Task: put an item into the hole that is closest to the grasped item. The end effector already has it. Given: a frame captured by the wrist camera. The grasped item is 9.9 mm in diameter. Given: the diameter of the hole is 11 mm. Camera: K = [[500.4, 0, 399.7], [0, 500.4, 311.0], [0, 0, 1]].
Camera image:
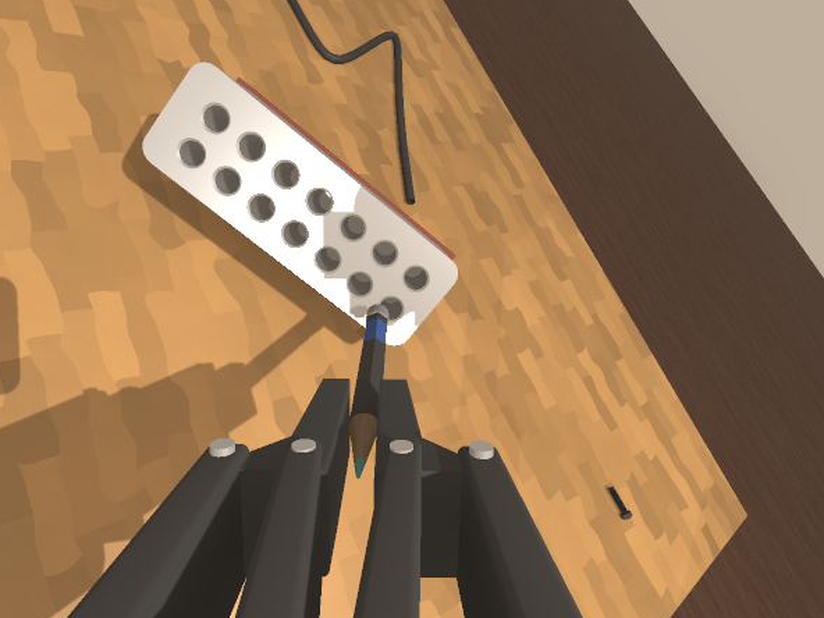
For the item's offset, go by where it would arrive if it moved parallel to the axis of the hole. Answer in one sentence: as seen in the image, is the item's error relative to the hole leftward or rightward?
Its error is leftward.
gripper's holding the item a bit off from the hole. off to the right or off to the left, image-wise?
to the left
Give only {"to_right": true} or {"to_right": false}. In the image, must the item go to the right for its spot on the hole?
{"to_right": true}
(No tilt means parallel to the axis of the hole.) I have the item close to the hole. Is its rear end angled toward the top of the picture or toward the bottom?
Bottom
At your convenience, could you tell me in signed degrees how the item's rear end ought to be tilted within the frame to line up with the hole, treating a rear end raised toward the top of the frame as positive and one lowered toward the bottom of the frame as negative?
+7°
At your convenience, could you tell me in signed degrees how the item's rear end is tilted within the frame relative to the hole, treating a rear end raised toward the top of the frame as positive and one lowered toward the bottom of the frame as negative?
-7°
